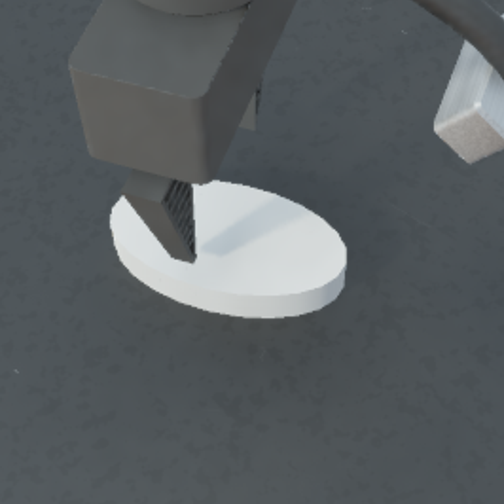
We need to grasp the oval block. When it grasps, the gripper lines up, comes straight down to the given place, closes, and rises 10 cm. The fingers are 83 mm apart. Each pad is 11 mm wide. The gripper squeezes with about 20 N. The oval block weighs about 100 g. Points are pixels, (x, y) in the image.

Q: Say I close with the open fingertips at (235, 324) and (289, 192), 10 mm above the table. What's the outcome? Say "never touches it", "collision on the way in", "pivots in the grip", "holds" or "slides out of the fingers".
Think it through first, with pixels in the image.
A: Way in: clear.
The fingers overlap it by 9 mm from their tips.
Width at the pads: 61 mm
Once gripped, the pads press on it about 5° from head-on.
Weight: about 100 g
Center of mass: (227, 247), 18 mm horizontally from the middle of where it's gripped
The pads can hold that.
Answer: holds
